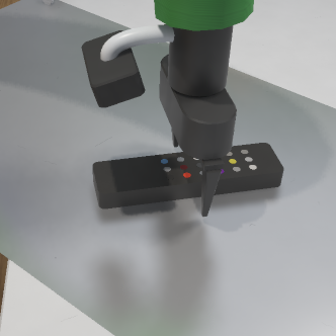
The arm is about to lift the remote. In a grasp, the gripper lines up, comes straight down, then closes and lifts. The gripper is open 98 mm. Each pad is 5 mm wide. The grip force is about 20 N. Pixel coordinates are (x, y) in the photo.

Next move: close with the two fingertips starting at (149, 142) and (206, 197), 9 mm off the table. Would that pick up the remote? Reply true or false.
true
